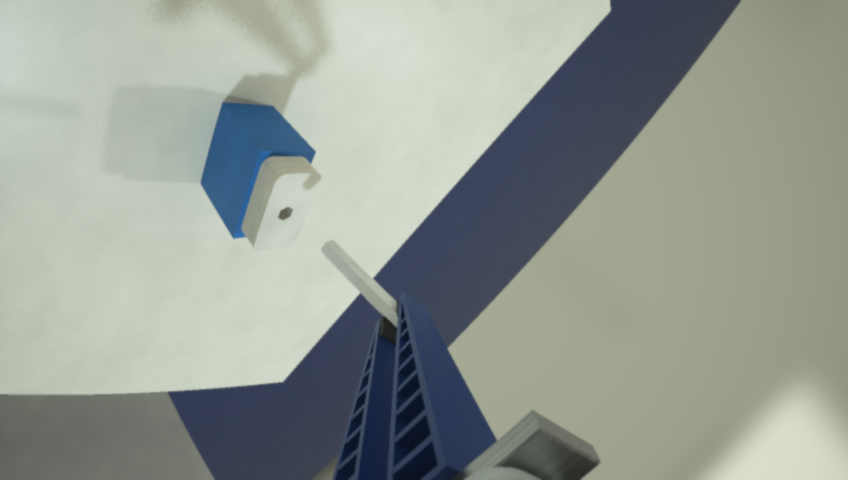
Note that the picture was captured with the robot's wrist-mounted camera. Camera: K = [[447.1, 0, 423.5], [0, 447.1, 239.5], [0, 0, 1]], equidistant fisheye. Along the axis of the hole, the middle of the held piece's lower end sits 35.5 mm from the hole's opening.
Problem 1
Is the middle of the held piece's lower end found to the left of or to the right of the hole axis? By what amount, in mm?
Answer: 6.5 mm right
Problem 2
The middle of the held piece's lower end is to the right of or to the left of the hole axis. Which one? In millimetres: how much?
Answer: 6.5 mm right
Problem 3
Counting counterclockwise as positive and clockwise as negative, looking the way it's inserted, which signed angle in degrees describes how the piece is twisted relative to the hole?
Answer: -18.4°
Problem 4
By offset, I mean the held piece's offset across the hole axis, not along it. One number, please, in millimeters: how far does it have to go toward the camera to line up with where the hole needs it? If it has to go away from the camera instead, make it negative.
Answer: -3.6 mm
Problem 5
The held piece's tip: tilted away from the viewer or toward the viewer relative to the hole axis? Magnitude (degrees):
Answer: 1.4° toward
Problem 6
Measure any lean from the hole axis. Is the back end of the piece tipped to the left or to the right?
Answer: right
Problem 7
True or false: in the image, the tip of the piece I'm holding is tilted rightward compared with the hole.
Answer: False
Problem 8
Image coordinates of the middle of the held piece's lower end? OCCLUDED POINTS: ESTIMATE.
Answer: (327, 246)
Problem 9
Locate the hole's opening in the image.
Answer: (285, 213)
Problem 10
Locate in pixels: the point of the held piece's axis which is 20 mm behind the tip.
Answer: (353, 272)
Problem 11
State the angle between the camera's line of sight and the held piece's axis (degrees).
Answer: 59.4
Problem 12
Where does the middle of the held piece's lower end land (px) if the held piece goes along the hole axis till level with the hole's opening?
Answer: (292, 202)
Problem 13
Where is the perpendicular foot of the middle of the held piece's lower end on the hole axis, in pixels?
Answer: (319, 257)
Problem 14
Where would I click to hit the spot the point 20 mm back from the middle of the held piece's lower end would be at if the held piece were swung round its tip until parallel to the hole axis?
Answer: (350, 274)
